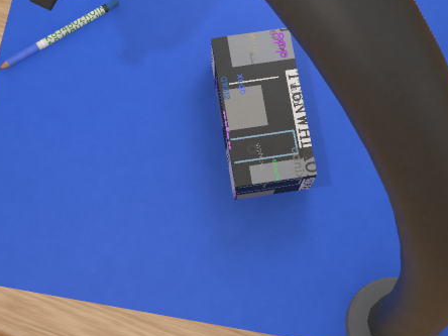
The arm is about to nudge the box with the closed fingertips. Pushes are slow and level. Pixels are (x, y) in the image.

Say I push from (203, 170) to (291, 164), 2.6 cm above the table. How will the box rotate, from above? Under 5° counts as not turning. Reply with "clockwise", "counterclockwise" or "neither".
counterclockwise
